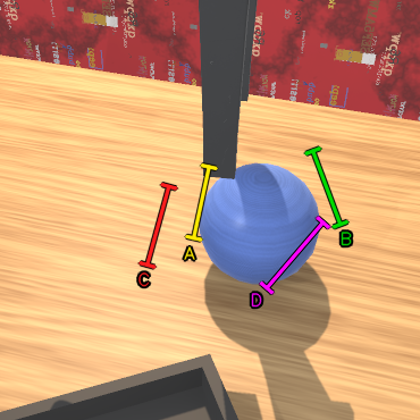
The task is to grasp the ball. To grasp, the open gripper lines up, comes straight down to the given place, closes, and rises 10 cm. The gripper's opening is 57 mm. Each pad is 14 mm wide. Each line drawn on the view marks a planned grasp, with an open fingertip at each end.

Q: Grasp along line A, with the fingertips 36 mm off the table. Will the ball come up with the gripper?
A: No.
